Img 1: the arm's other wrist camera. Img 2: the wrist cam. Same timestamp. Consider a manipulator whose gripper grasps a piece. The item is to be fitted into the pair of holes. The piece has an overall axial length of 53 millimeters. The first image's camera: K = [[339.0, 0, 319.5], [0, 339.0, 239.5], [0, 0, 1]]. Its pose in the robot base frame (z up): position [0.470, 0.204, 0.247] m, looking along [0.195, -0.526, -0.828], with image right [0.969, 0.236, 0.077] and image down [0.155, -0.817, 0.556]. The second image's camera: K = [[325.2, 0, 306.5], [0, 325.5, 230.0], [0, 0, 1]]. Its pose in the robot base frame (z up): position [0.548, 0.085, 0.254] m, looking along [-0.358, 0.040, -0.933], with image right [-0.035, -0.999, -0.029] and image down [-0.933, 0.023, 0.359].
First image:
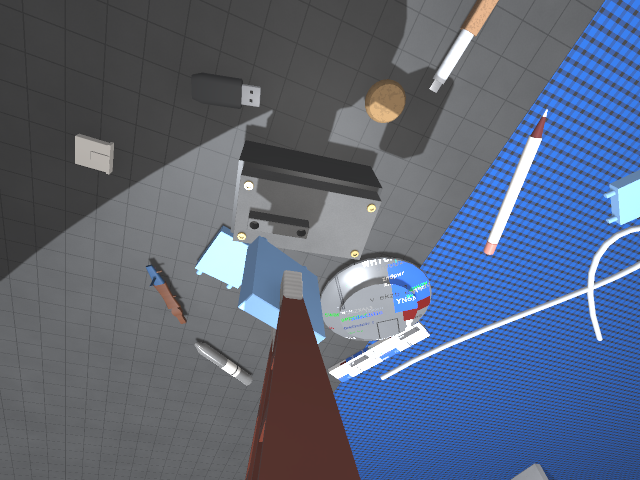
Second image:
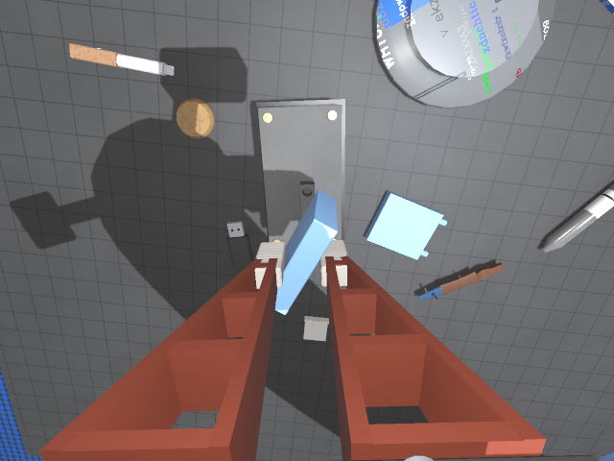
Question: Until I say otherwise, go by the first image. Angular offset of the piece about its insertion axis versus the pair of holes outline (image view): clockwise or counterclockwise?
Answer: clockwise
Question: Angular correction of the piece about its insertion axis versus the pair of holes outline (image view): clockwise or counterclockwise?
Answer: counterclockwise
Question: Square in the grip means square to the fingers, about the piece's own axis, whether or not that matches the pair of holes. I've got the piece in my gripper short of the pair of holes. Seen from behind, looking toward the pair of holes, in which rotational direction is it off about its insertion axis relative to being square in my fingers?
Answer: Clockwise
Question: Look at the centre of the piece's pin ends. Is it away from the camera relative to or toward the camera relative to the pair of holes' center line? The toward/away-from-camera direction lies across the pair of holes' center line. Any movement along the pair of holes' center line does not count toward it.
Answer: Away
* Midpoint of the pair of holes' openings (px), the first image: [278, 229]
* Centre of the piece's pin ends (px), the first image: [283, 254]
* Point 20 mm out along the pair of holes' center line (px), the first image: [277, 247]
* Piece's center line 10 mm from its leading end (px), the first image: [283, 265]
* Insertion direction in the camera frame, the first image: [-0.08, -0.56, 0.83]
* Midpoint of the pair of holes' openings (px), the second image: [308, 215]
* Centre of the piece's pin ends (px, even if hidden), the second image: [307, 223]
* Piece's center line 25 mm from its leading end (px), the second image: [304, 241]
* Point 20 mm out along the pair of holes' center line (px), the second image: [307, 226]
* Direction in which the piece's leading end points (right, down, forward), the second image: [0.06, -0.35, 0.93]
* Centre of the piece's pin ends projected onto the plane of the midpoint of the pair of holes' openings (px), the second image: [308, 209]
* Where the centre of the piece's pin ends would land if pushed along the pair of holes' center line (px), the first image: [284, 230]
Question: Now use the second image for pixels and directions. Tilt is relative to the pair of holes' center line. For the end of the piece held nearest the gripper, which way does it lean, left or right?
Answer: left
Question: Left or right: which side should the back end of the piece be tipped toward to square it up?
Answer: Right
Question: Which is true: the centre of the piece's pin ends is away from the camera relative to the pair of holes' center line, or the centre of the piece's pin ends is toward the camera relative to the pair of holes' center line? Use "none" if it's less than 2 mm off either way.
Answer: Toward
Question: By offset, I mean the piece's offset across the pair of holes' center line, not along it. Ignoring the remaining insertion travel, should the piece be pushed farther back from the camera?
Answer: Yes.
